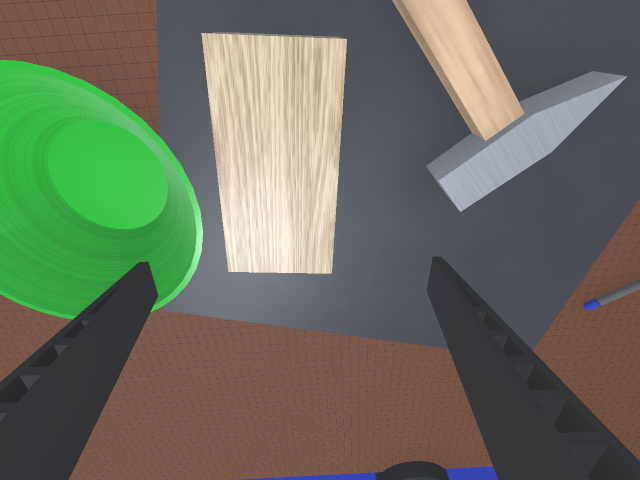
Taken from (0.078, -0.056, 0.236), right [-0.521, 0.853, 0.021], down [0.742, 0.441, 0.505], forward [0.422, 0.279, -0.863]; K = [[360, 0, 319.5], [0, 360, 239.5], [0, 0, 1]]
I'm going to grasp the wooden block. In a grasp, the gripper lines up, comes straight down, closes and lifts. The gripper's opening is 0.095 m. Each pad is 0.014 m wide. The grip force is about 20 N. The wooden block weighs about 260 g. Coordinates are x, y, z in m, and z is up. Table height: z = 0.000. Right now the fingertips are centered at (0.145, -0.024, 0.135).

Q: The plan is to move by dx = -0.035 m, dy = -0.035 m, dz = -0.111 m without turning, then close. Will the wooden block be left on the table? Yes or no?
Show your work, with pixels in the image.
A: Open fingertips: (189, 84) and (364, 82)
Their height above the table: 0.023 m
Way in: clear.
The fingers overlap it by 0.031 m from their tips.
Width at the pads: 0.063 m
Once gripped, the pads press on it head-on.
Weight: about 260 g
Center of mass: (281, 158), 0.040 m horizontally from the middle of where it's gripped
The pads can hold that.
Answer: No

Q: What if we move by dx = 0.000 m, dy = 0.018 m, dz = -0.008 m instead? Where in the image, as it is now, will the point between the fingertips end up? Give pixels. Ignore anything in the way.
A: (335, 284)

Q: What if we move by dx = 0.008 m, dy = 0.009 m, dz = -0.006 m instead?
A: (302, 290)

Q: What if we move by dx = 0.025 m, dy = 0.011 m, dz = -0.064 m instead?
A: (293, 247)
